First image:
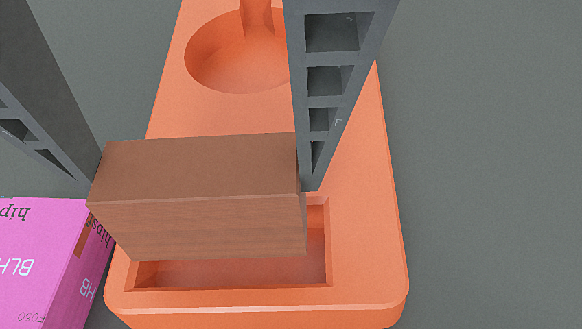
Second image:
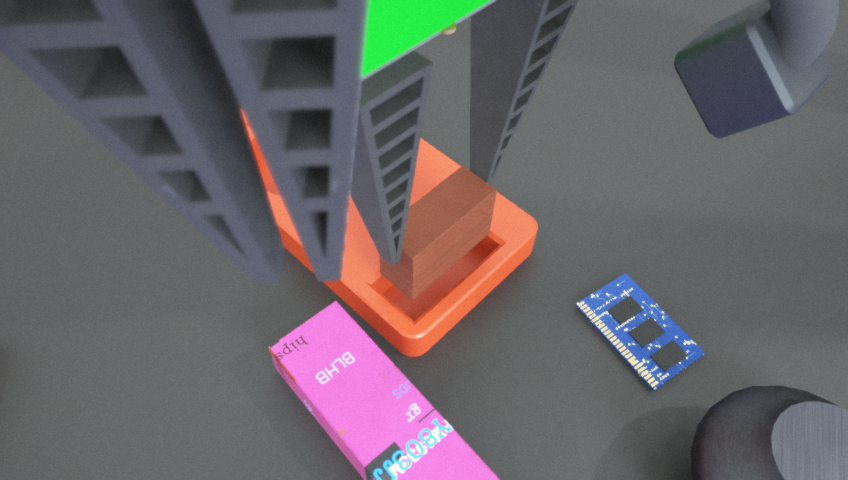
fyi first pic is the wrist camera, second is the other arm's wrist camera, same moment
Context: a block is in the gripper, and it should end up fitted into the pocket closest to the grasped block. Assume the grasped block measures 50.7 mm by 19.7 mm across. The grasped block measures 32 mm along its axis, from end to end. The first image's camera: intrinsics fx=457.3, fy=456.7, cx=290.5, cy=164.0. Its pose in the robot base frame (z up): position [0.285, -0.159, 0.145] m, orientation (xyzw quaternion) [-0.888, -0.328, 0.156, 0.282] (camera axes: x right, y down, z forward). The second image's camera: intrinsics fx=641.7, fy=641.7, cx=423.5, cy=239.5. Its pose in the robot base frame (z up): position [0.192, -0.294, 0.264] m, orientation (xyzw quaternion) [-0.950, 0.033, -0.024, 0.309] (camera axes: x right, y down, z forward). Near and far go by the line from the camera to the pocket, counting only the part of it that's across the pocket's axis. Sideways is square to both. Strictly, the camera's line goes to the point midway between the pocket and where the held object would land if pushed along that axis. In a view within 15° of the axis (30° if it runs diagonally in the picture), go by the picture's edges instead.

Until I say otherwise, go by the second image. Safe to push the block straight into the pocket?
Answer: Yes. It's lined up and straight, so push it straight in.
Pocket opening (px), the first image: (231, 241)
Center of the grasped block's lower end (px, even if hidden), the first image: (222, 229)
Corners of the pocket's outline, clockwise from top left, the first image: (149, 207), (323, 201), (326, 280), (131, 285)
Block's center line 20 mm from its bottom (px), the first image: (206, 192)
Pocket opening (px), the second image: (437, 261)
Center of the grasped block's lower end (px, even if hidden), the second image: (436, 253)
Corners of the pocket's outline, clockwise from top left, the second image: (371, 281), (457, 210), (500, 242), (414, 319)
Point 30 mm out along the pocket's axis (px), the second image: (440, 221)
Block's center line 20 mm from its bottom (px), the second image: (438, 226)
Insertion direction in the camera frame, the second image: [-0.03, 0.59, 0.81]
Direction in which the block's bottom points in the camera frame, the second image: [-0.03, 0.59, 0.81]
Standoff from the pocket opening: 8 mm
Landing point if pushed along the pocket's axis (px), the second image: (435, 263)
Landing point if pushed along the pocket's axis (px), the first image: (227, 241)
